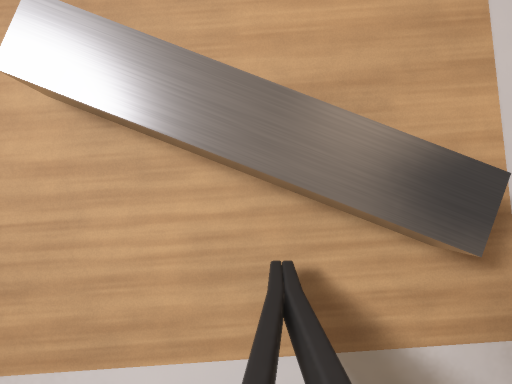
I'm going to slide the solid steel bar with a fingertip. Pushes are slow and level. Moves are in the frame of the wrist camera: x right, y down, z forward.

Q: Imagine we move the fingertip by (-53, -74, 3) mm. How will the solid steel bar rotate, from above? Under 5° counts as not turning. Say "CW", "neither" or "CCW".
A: CW

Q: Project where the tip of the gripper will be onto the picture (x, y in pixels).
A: (162, 112)

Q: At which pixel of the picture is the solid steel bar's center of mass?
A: (249, 129)
